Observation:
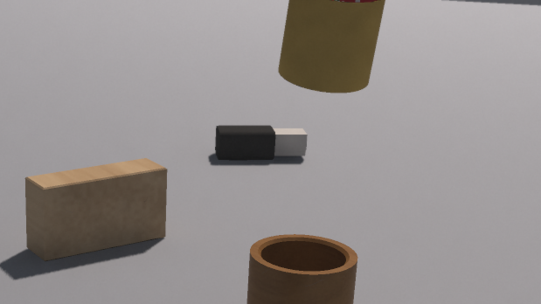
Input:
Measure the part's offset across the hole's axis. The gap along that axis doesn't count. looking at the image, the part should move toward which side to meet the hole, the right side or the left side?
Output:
the left side
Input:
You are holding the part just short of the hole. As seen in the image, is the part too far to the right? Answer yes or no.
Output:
Yes
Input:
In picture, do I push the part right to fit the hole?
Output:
No
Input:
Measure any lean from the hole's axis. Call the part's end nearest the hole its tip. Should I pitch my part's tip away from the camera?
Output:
No.
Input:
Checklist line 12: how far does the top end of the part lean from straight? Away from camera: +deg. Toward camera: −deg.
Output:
-7.5°
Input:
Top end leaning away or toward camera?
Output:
toward
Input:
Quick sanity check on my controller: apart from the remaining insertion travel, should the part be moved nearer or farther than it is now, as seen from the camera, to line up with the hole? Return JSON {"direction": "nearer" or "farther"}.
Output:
{"direction": "farther"}
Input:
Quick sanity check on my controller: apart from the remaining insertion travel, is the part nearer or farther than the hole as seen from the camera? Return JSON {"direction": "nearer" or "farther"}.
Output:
{"direction": "nearer"}
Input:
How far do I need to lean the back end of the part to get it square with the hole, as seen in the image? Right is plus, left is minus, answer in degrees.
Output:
-5.3°
